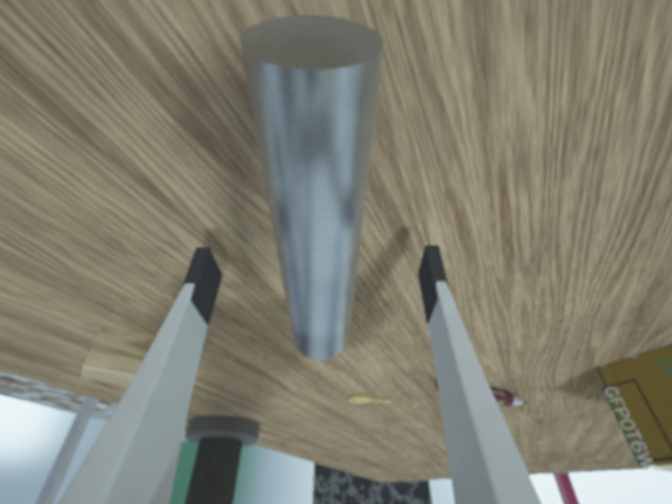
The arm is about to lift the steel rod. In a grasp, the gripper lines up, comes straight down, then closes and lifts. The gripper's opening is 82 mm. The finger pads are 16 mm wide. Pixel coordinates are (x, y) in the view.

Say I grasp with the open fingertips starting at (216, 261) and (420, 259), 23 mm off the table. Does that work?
No.
